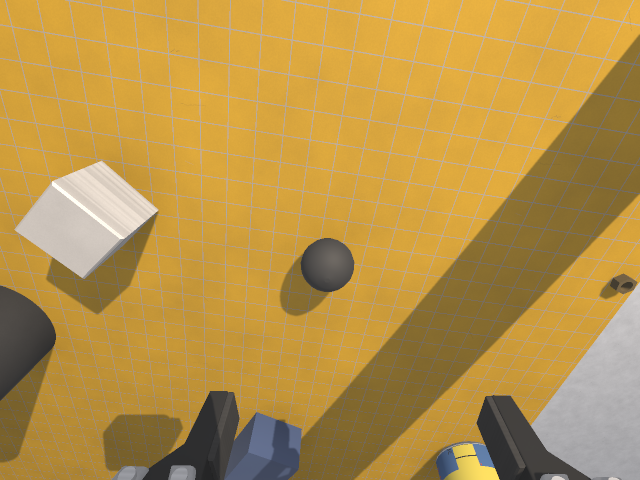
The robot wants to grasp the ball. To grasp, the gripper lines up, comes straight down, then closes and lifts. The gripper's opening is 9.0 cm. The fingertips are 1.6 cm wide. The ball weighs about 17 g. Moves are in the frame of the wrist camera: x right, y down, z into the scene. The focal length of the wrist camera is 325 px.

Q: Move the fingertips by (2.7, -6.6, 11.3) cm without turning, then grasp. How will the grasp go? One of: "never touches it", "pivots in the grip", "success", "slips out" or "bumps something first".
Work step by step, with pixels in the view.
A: Open fingertips: (314, 234) and (440, 234)
Their height above the table: 0.5 cm
Way in: a finger hits the ball at (311, 261).
Answer: bumps something first
